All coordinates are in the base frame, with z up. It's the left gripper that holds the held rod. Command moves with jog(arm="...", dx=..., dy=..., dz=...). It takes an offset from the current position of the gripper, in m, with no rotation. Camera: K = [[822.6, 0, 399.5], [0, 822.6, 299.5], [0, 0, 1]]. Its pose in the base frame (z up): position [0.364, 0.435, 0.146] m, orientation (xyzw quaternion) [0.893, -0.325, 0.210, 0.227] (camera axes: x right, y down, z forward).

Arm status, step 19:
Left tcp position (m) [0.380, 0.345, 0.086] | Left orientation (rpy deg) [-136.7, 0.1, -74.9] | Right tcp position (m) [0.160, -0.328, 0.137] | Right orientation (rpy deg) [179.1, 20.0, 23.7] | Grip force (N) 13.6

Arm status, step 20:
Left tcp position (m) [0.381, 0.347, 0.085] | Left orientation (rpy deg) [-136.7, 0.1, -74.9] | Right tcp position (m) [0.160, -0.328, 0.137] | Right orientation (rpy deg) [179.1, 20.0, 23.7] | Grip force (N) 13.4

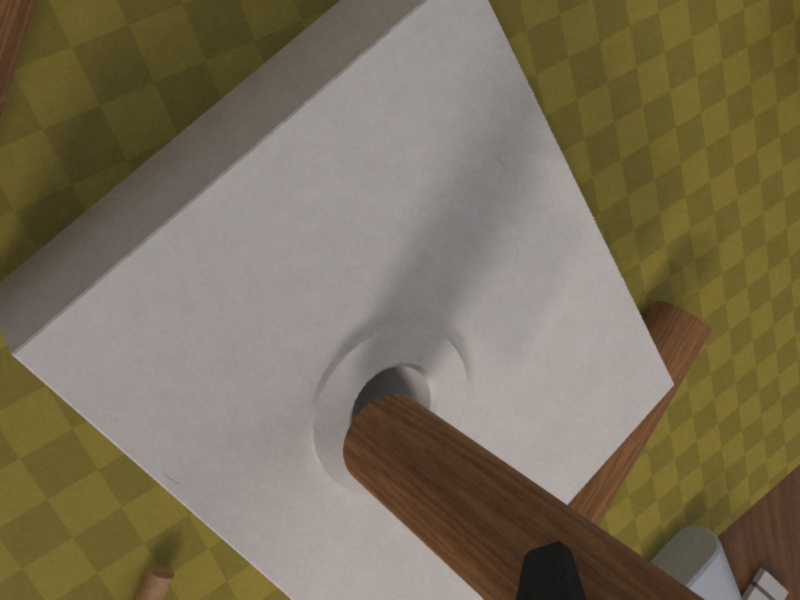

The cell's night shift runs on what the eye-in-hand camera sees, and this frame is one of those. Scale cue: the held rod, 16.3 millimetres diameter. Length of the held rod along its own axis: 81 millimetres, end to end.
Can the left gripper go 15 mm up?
jog(arm="left", dx=0.000, dy=0.000, dz=0.015)
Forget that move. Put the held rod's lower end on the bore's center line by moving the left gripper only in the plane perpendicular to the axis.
jog(arm="left", dx=0.005, dy=-0.003, dz=0.000)
